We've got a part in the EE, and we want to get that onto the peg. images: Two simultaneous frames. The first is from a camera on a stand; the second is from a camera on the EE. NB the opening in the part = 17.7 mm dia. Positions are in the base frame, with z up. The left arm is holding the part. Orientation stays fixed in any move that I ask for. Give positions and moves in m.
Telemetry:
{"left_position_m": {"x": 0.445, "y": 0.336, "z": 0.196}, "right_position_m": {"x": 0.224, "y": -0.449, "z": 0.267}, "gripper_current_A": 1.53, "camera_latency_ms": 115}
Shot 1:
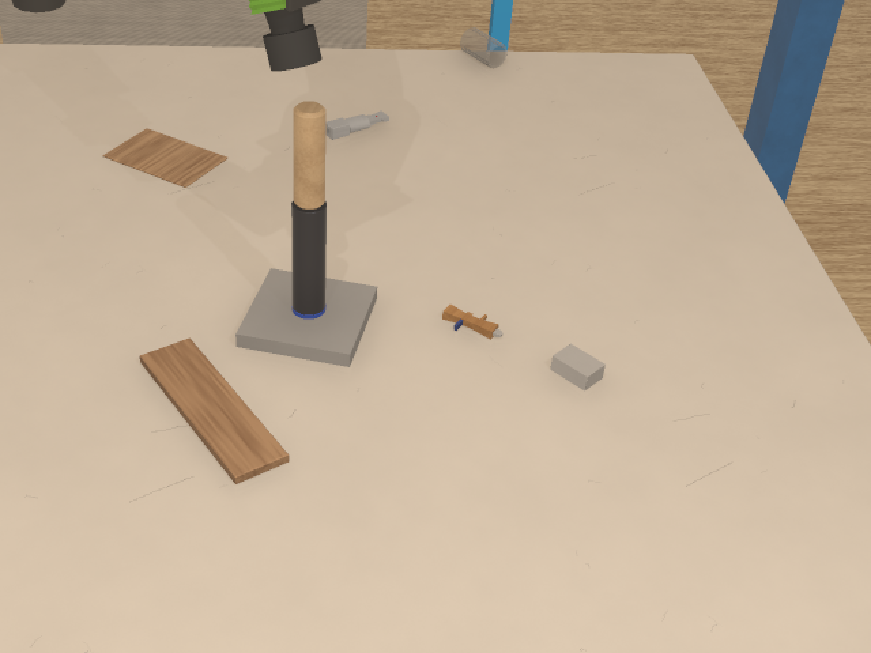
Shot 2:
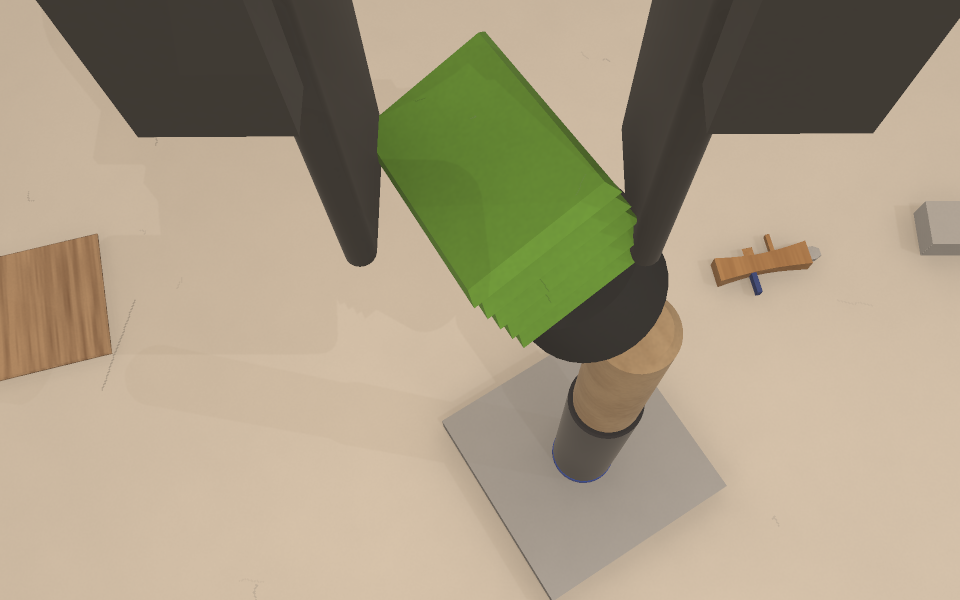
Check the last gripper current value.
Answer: 1.53 A

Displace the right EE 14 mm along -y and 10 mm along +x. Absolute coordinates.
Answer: {"x": 0.234, "y": -0.463, "z": 0.267}
